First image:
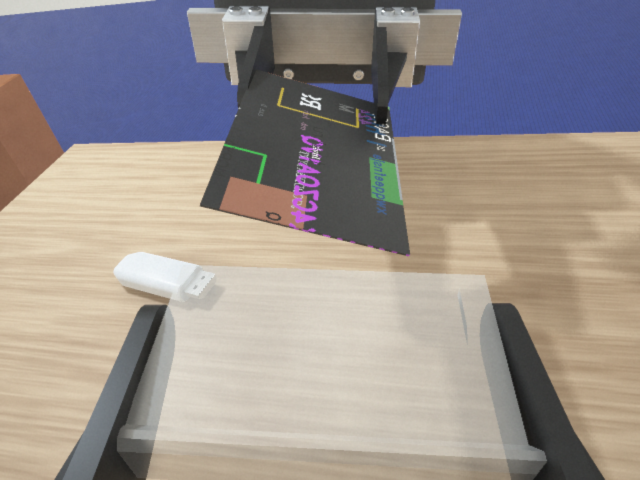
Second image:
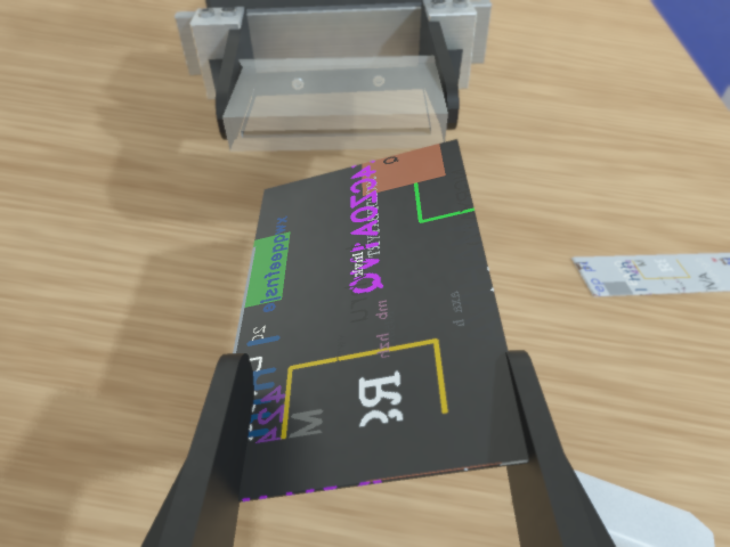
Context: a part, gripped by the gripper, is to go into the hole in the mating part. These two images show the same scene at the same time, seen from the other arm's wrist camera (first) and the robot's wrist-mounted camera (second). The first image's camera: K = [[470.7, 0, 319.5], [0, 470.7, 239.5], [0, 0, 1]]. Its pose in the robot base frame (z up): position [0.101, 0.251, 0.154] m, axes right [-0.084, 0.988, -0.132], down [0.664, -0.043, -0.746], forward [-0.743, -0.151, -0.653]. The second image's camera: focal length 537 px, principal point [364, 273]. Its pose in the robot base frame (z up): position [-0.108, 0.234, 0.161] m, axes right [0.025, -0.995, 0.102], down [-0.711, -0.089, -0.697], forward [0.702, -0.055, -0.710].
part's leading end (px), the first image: [307, 231]
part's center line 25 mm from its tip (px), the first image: [313, 176]
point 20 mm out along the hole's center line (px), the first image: [334, 225]
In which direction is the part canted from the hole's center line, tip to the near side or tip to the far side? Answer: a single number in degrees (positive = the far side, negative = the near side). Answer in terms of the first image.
-3
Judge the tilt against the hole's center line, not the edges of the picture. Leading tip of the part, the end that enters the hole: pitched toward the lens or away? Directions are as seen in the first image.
Toward the lens
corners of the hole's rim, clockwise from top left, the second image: [241, 130], [431, 127], [430, 134], [242, 138]
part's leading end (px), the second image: [357, 165]
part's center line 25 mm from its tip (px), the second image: [358, 227]
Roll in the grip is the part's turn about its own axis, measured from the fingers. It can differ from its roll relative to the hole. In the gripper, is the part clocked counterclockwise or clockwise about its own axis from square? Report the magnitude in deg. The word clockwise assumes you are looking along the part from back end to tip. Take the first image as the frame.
16° counterclockwise
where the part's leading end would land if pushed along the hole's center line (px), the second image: [358, 132]
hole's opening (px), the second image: [336, 132]
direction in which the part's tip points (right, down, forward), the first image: [-0.05, 0.65, -0.76]
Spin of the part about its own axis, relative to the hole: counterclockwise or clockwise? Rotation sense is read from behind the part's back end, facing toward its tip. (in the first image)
counterclockwise
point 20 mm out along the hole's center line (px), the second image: [333, 170]
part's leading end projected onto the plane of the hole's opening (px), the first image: [301, 286]
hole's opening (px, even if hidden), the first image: [331, 286]
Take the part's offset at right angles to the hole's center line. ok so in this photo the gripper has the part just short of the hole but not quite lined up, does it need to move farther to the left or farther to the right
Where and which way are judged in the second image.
farther to the left
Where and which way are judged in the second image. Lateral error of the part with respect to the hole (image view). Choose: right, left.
Right
